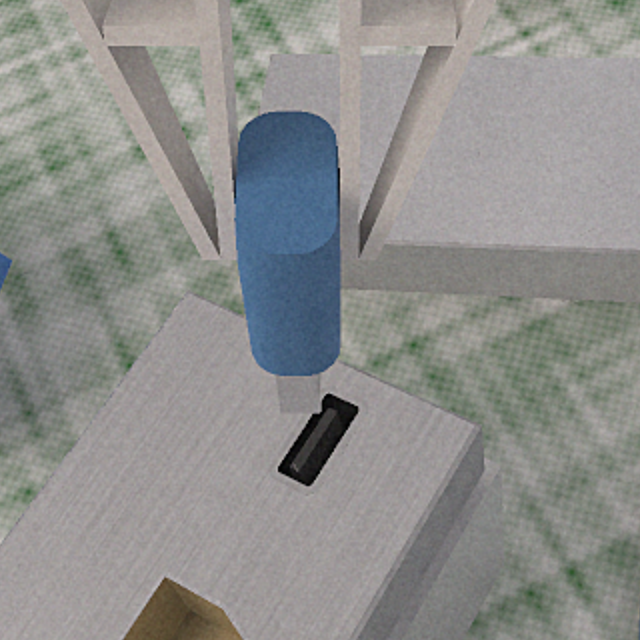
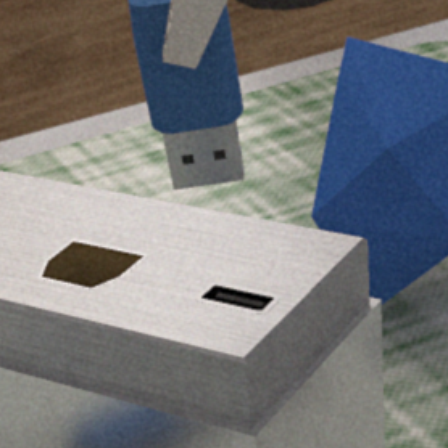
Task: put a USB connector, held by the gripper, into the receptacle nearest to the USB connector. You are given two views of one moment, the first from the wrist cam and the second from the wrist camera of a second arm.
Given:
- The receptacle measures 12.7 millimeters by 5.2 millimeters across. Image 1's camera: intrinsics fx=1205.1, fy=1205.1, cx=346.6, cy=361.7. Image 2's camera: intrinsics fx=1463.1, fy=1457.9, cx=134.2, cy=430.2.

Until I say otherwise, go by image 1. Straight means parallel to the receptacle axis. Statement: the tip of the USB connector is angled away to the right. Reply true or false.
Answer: false

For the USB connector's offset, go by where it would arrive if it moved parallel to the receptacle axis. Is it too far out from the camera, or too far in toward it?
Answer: Too far in toward the camera, 3.3 mm.

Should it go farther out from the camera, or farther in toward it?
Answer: Farther out from the camera, 3.3 mm.

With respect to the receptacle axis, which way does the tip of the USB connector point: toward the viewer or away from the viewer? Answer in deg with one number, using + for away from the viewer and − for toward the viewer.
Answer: 6

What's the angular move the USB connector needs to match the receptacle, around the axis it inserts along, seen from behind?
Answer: 31 degrees clockwise
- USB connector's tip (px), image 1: [301, 363]
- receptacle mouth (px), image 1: [318, 439]
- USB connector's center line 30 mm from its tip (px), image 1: [289, 210]
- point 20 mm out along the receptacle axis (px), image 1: [293, 361]
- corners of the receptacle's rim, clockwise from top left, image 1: [327, 392], [361, 408], [310, 488], [275, 470]
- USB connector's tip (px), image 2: [208, 178]
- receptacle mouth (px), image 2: [237, 298]
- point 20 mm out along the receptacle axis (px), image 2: [228, 197]
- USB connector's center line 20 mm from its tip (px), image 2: [189, 73]
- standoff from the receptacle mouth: 24.6 mm
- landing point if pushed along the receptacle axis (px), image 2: [221, 304]
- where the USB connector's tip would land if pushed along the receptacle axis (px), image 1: [331, 459]
